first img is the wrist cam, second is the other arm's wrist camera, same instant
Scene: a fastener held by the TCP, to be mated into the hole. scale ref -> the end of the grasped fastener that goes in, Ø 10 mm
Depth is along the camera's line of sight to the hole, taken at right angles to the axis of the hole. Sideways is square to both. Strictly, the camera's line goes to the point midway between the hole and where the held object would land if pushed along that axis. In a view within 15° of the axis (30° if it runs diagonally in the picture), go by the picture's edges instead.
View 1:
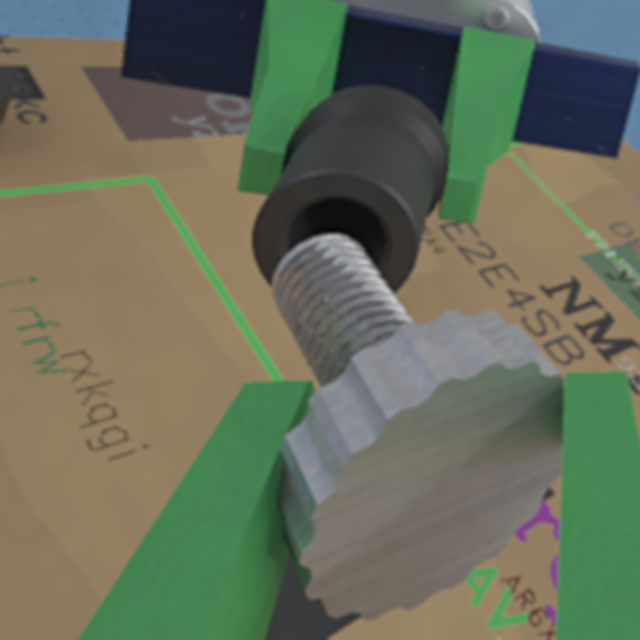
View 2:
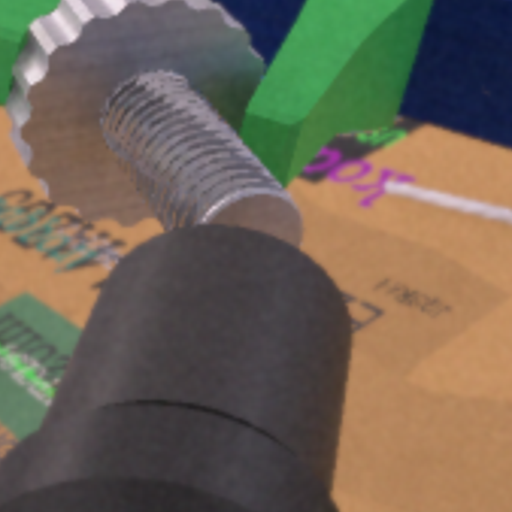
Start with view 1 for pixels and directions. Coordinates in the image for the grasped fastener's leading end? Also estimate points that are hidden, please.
[317, 272]
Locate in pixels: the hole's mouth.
[336, 245]
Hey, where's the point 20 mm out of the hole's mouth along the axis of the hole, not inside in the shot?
[292, 352]
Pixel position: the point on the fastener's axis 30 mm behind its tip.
[445, 477]
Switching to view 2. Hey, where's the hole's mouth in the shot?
[226, 327]
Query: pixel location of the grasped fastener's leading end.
[250, 244]
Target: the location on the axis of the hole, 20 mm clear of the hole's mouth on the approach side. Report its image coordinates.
[267, 181]
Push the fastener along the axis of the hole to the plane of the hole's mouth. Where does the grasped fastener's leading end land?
[230, 312]
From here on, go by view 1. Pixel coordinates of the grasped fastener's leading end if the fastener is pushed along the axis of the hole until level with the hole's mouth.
[334, 233]
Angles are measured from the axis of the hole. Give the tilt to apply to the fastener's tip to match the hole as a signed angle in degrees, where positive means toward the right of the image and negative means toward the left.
+32°
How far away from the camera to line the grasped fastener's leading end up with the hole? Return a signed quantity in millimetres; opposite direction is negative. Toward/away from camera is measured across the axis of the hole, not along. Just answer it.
+1
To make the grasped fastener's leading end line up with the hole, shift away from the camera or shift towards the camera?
Away
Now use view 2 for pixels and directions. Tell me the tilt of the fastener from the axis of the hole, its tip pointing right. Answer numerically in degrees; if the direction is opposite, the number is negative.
+30
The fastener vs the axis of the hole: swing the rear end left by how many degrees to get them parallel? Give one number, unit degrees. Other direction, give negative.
-30
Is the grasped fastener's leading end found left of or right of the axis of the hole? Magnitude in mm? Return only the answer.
0 mm
